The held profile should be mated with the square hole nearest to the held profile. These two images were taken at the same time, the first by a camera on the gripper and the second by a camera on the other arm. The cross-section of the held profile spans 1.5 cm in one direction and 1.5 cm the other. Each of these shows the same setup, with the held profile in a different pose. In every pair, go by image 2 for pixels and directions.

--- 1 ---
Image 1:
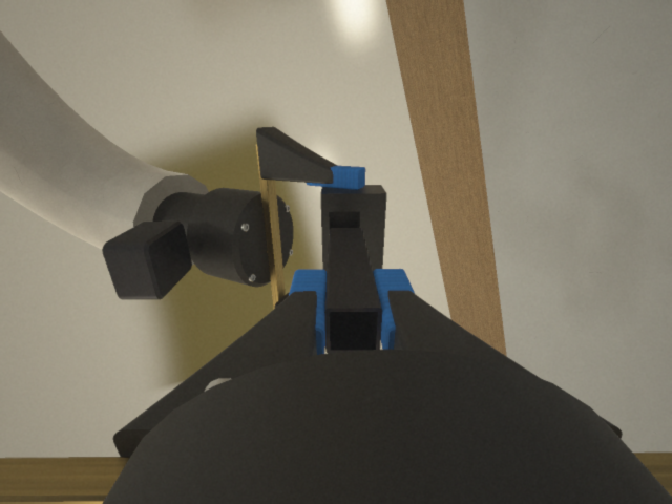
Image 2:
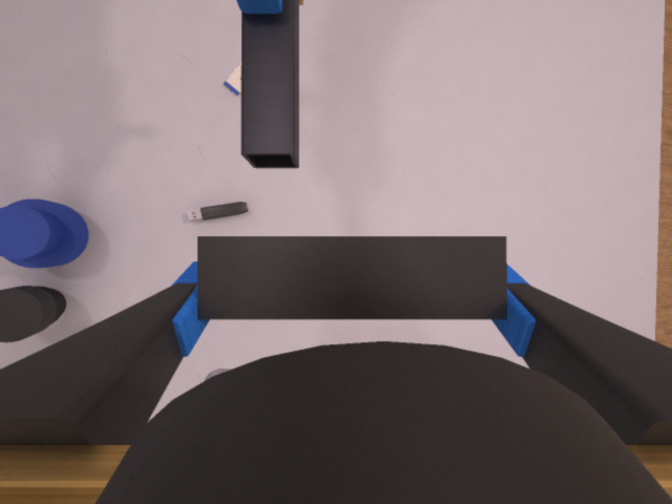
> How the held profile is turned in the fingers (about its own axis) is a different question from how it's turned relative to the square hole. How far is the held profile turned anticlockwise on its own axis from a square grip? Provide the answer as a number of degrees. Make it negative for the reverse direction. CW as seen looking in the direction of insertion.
0
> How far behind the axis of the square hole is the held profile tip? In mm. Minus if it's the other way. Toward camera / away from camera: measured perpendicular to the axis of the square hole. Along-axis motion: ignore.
0.0
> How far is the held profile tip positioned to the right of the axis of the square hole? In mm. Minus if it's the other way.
0.0
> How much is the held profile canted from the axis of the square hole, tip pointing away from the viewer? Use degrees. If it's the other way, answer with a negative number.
0
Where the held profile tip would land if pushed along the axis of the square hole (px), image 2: (272, 238)

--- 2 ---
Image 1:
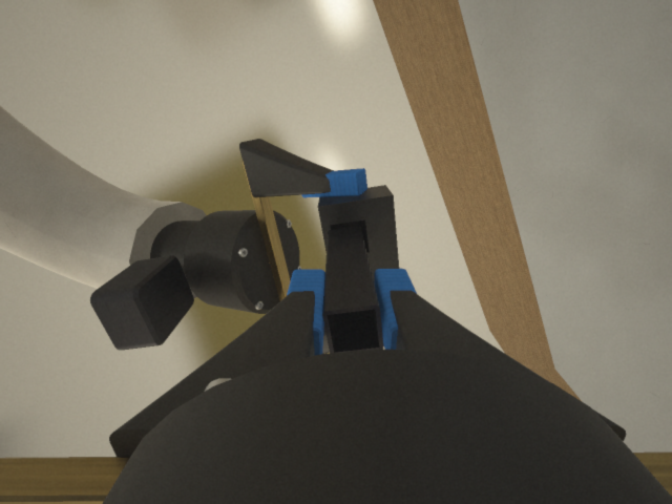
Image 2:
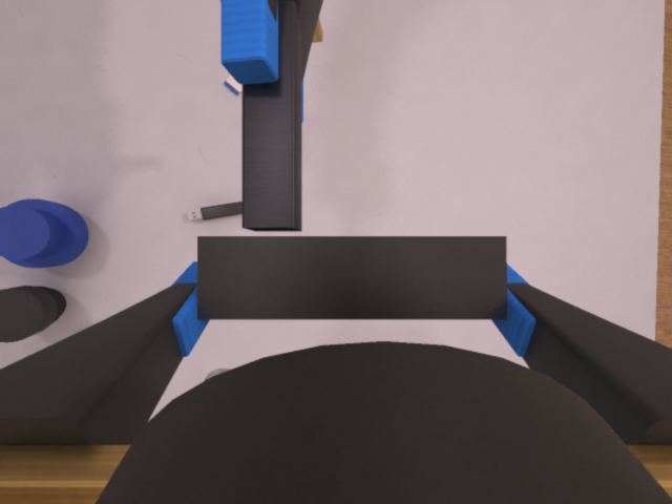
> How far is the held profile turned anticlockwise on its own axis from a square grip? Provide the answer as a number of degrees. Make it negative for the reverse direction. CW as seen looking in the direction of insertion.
+8
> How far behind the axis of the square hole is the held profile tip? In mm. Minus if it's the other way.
-2.1
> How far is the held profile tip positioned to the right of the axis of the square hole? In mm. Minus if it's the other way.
+0.5
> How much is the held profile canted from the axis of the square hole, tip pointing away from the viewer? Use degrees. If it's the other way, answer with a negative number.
0
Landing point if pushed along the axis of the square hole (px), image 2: (273, 238)

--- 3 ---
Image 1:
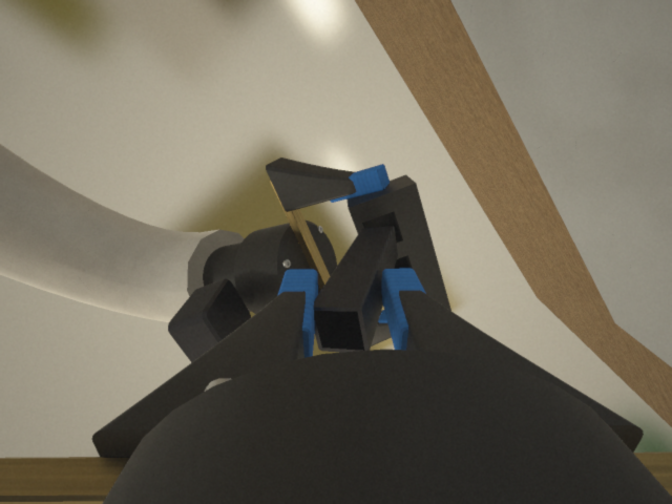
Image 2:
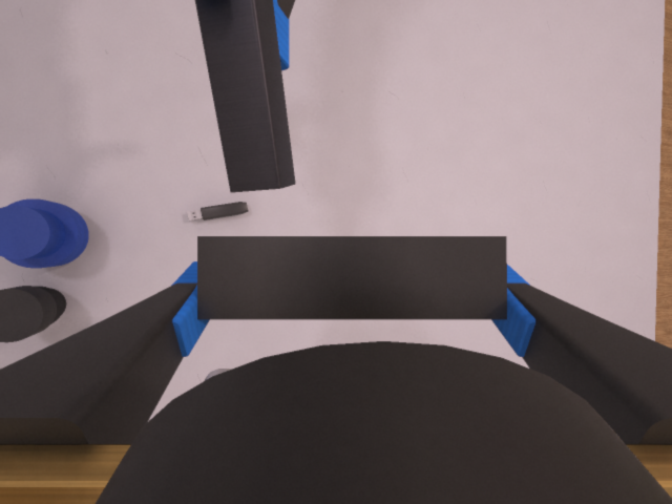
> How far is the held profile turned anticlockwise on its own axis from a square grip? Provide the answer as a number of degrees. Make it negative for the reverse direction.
+11
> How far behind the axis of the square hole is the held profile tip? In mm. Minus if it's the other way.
-3.1
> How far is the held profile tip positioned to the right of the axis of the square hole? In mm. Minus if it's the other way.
-2.1
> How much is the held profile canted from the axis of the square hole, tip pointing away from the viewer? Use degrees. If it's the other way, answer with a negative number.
+15
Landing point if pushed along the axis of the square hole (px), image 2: (264, 237)
